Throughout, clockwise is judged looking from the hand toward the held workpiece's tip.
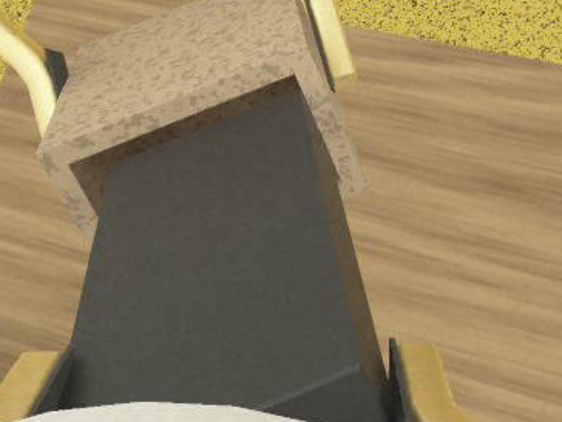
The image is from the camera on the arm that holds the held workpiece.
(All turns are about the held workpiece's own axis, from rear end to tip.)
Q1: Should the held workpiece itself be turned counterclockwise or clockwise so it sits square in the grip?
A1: Clockwise
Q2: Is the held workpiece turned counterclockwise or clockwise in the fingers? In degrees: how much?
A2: Counterclockwise, 22°
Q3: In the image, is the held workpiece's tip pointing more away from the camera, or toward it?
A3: Away
